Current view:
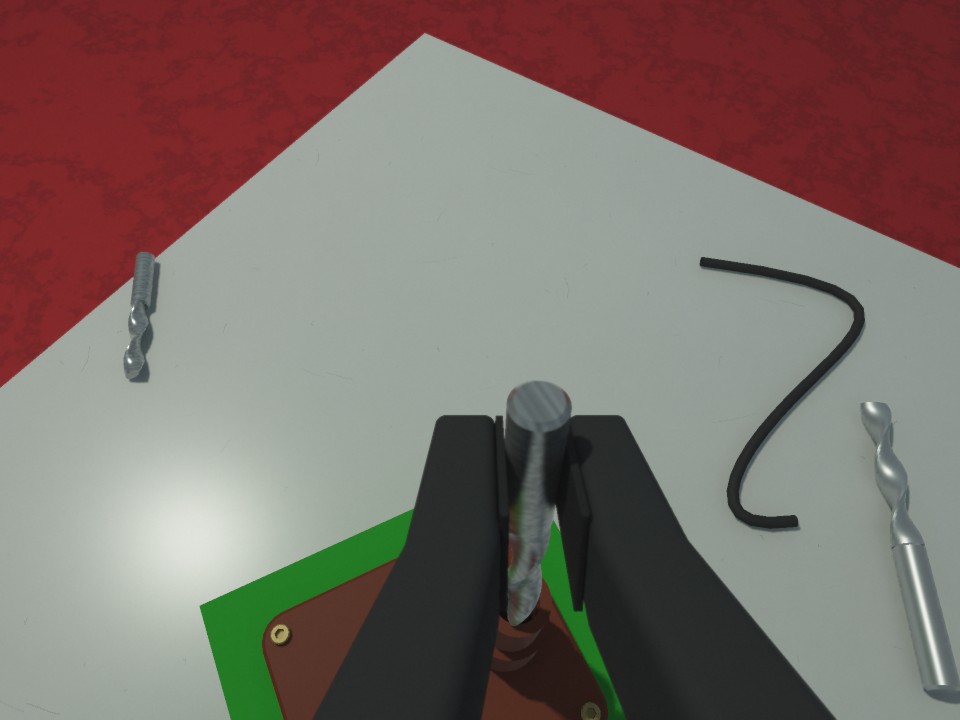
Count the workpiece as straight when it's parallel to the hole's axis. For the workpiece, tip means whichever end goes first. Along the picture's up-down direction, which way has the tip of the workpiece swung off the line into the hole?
Downward
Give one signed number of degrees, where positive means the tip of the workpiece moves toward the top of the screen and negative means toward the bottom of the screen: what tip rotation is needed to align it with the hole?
9.6
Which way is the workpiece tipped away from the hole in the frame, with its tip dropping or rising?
dropping
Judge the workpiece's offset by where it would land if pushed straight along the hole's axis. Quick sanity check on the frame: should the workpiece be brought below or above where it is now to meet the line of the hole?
Above
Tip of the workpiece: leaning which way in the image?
Right
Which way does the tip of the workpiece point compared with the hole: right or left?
Right
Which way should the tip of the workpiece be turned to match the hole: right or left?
Left
